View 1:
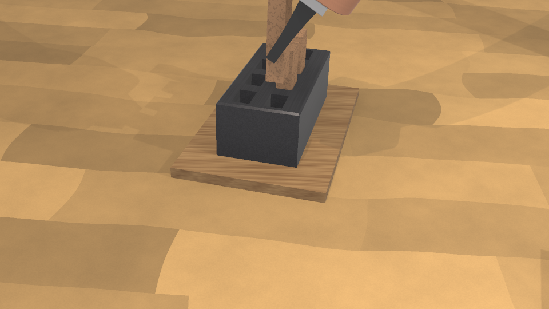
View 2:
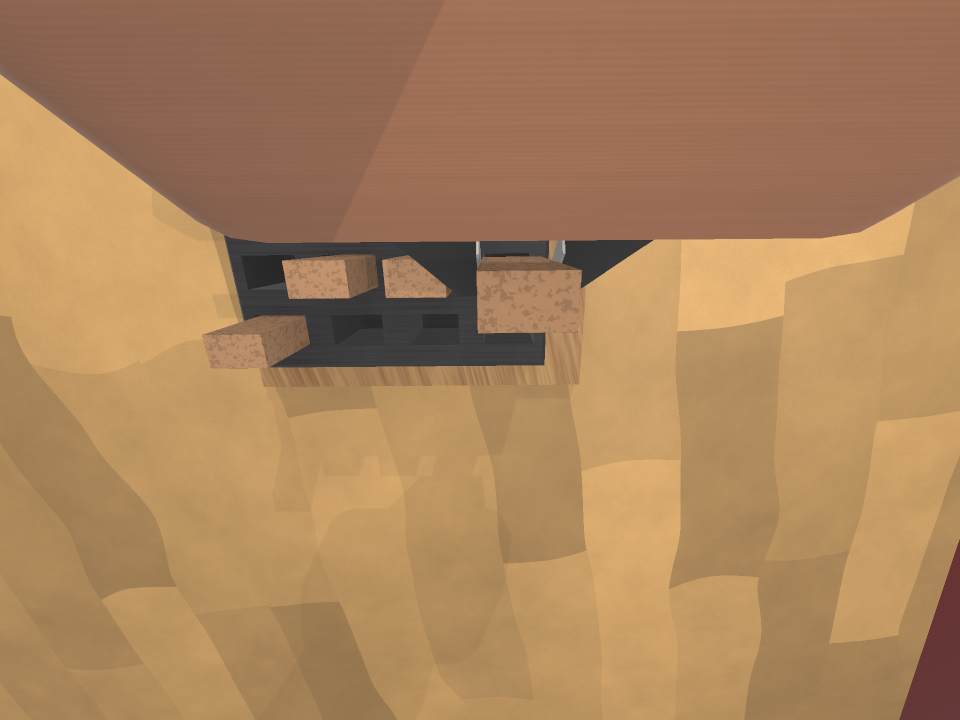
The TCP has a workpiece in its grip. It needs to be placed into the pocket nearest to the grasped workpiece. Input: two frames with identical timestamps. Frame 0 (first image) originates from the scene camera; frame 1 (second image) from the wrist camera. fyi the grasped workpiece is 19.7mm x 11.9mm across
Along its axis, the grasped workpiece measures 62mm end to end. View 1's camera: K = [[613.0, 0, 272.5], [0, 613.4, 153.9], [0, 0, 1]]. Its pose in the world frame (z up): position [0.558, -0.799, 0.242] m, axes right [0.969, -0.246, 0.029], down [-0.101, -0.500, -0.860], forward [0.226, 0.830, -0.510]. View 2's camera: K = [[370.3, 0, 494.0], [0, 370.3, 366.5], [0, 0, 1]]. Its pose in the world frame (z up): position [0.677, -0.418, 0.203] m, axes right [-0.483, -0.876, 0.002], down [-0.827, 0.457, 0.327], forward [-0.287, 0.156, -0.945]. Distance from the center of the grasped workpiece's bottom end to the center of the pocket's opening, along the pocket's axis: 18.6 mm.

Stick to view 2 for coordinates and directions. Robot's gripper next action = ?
It's lined up and straight, so slide it straight in.
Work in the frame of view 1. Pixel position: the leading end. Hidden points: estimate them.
(277, 76)
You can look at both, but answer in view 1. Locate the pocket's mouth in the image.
(276, 100)
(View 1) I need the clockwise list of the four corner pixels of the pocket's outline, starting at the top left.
(271, 93), (288, 96), (281, 108), (263, 105)
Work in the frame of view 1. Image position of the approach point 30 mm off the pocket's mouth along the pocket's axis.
(277, 61)
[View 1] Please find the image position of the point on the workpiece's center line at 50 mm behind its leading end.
(280, 6)
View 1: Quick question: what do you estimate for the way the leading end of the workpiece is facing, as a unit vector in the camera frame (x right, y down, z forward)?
[-0.03, 0.86, 0.52]
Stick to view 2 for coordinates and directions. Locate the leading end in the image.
(511, 274)
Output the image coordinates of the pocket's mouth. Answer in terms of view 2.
(509, 270)
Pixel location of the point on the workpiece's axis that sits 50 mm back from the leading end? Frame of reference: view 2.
(523, 294)
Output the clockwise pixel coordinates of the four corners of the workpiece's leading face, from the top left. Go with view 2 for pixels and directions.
(483, 256), (540, 256), (539, 291), (483, 292)
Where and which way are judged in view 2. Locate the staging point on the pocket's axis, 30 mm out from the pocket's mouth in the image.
(513, 278)
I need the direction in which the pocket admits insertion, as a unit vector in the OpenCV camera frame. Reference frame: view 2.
[0.00, -0.33, 0.95]
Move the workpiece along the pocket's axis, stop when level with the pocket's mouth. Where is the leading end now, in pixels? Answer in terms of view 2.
(509, 270)
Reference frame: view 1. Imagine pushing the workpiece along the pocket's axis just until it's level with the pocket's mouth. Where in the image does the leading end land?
(276, 100)
